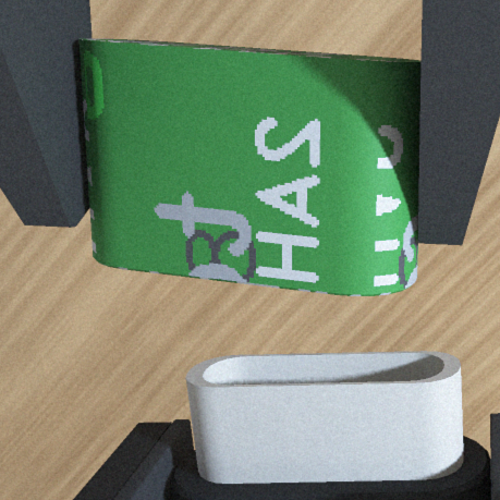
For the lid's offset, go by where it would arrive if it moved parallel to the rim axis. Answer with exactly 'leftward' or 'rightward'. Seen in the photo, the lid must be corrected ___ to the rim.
rightward
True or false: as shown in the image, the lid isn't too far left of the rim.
False
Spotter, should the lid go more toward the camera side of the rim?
No
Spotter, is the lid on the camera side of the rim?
Yes
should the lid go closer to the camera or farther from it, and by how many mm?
farther from the camera, 5.1 mm
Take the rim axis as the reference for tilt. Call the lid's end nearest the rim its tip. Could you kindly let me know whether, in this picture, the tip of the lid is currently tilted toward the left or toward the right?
The tip is tilted toward the left.
